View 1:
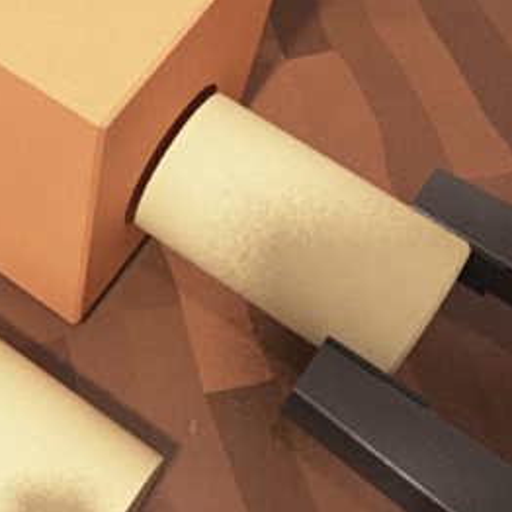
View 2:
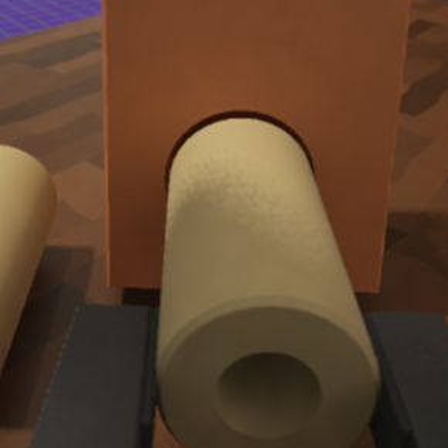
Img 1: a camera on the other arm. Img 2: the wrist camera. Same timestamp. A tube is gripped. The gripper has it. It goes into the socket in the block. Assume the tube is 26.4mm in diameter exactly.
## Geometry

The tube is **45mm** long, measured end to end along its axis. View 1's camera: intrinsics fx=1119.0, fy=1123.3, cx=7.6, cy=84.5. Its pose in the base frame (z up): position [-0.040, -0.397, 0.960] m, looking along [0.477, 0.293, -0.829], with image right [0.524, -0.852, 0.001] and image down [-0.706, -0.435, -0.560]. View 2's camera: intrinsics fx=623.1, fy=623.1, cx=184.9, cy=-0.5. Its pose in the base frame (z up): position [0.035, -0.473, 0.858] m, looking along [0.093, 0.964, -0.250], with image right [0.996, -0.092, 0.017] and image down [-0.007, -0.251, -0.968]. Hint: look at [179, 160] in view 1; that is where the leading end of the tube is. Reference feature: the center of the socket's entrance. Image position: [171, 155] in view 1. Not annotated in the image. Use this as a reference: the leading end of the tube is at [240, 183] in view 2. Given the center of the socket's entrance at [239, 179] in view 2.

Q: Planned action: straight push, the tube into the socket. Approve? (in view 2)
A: Yes. It's lined up and straight, so push it straight in.
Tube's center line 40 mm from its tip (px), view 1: [394, 297]
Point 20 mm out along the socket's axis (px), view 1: [275, 220]
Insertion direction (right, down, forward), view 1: [-0.79, -0.51, 0.34]
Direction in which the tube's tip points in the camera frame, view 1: [-0.79, -0.51, 0.34]
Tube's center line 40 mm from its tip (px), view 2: [263, 358]
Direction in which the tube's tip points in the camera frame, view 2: [0.02, -0.26, 0.97]
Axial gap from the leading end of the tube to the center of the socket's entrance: 1 mm
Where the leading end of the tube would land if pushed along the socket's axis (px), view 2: [239, 179]
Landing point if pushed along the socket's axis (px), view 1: [172, 155]
